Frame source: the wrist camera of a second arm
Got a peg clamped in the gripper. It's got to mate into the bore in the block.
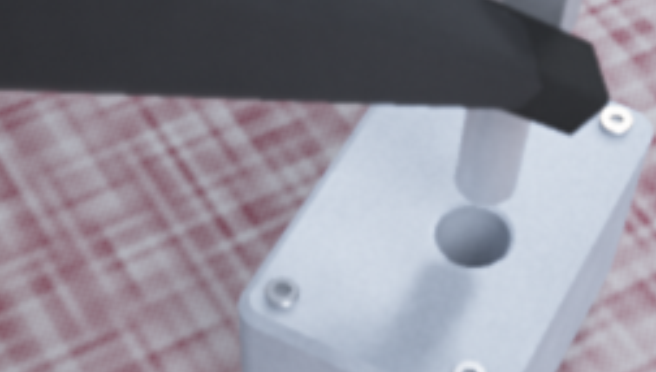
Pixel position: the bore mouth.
(472, 233)
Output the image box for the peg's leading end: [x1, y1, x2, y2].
[454, 155, 517, 206]
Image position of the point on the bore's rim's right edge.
(511, 240)
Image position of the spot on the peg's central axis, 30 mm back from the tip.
(516, 25)
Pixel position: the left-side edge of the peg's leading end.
(454, 175)
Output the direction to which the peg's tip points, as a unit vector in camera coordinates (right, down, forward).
[-0.04, 0.46, 0.89]
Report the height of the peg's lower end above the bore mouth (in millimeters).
11.7 mm
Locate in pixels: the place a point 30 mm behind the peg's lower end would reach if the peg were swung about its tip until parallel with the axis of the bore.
(514, 17)
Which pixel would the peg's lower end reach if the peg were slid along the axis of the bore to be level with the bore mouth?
(476, 233)
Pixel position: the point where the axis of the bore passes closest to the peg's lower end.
(482, 180)
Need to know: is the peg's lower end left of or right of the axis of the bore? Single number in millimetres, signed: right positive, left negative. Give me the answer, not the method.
+0.5
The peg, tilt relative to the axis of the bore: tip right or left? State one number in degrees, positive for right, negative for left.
-1
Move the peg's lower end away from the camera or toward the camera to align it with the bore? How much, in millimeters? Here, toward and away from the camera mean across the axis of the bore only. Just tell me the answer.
toward, 0.2 mm
